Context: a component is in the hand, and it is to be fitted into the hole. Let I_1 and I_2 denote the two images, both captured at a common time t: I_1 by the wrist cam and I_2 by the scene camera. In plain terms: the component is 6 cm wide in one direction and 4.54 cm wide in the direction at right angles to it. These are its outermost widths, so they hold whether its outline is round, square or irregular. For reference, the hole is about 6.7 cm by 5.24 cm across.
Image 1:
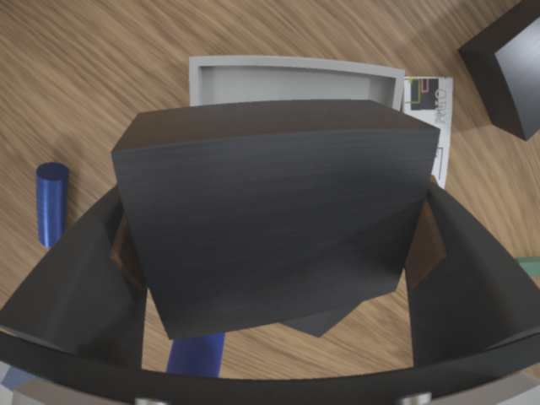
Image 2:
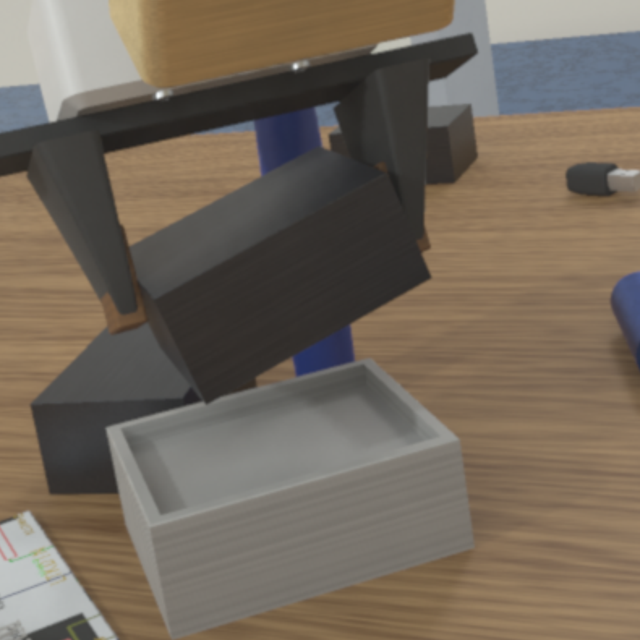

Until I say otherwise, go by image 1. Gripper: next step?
Swing the component's tail end 15° to the left and 3° nearer to the camera, pivoting on its leading end. Shift the component 10.6 mm to the right. Then guide it straight in.
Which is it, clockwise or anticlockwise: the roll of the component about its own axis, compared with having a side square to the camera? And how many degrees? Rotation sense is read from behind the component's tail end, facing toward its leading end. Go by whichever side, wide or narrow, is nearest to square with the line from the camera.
25° clockwise
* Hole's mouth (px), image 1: (295, 142)
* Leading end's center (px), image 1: (264, 184)
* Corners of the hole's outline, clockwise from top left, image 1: (197, 66), (396, 77), (373, 210), (204, 205)
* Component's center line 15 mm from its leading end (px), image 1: (280, 212)
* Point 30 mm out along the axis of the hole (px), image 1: (304, 177)
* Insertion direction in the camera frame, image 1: [0.00, -0.47, 0.88]
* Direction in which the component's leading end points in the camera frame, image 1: [-0.26, -0.48, 0.84]
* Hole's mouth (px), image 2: (272, 432)
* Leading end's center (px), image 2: (290, 315)
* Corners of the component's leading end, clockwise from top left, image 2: (160, 348), (360, 239), (432, 278), (206, 405)
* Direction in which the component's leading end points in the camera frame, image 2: [0.40, 0.88, 0.27]
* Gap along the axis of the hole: 26.6 mm
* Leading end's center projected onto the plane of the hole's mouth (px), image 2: (306, 415)
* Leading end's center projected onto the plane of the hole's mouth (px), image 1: (266, 152)
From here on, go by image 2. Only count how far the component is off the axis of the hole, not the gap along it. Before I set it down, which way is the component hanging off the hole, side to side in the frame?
Right
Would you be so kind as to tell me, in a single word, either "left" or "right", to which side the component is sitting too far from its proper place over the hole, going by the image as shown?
right
